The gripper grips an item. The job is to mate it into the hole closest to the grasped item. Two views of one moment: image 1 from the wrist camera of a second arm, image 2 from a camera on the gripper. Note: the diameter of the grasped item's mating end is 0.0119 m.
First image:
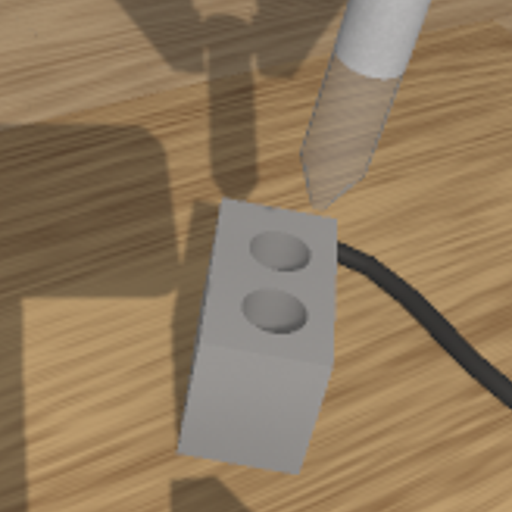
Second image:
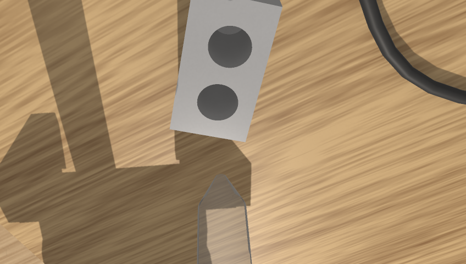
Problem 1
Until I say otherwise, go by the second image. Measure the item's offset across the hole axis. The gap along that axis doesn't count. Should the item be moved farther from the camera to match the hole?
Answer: No

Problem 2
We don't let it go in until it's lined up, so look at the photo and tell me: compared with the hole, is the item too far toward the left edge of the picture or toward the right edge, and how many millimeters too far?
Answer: Toward the right edge, 1.3 mm

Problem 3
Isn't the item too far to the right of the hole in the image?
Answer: Yes

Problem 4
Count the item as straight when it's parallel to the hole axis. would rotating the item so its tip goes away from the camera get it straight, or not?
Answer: yes

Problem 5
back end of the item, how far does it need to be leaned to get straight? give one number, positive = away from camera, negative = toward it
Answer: -6.6°

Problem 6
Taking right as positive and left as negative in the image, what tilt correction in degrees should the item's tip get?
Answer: 2.2°

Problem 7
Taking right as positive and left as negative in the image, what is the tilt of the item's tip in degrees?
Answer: -2.2°

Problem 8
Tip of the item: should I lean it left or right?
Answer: Right.
